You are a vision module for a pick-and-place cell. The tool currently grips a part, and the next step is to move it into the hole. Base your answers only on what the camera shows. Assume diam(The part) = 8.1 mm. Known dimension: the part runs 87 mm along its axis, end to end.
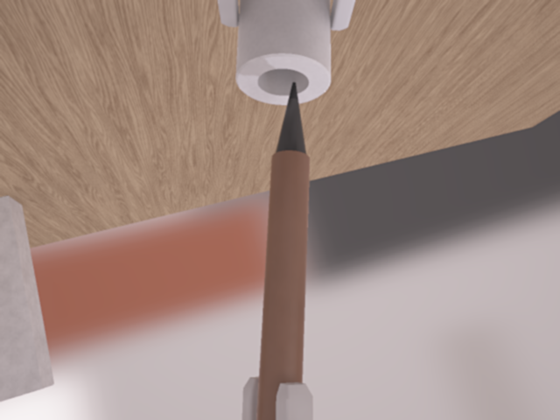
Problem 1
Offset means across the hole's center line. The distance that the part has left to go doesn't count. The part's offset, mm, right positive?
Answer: 2 mm
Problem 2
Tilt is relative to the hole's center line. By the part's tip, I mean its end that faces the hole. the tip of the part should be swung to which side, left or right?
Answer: left
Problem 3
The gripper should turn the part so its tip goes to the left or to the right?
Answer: So the tip goes to the left.
